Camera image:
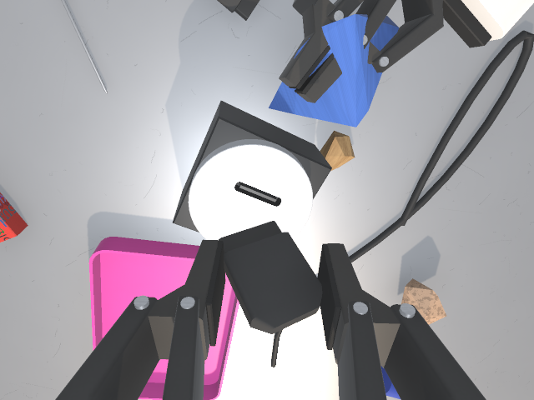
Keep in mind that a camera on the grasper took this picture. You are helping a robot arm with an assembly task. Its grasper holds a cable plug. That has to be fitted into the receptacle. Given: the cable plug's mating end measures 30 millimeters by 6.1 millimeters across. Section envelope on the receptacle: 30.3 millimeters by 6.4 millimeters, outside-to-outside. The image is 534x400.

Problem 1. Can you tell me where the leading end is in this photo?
(247, 232)
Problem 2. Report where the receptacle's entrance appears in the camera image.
(258, 194)
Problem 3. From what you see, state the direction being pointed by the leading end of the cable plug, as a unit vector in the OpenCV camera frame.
[-0.44, -0.70, 0.56]
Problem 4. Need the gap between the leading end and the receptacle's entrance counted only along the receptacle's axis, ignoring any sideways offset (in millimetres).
45
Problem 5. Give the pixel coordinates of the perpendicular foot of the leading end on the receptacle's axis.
(265, 236)
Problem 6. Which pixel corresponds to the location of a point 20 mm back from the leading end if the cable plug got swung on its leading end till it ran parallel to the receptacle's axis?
(249, 258)
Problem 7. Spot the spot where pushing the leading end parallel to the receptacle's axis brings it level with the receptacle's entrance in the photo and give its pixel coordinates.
(243, 190)
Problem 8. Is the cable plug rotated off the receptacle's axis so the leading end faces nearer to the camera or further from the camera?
Nearer
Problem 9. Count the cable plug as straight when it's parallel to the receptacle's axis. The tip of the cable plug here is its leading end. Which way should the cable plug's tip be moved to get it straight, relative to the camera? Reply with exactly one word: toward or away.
away
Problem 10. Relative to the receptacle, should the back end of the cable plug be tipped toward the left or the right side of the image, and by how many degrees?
Toward the left side, 20 degrees
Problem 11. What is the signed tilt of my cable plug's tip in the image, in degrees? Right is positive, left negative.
-20°
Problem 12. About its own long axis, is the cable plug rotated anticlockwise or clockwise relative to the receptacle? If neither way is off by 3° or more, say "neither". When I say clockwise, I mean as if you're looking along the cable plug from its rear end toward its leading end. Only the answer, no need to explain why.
Anticlockwise
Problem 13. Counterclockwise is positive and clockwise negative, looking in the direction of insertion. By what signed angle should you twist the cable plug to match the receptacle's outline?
-25°
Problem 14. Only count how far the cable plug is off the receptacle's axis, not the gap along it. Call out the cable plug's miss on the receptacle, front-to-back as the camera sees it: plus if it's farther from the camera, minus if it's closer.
-3 mm
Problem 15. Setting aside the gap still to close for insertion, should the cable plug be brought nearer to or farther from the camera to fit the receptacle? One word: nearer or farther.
farther
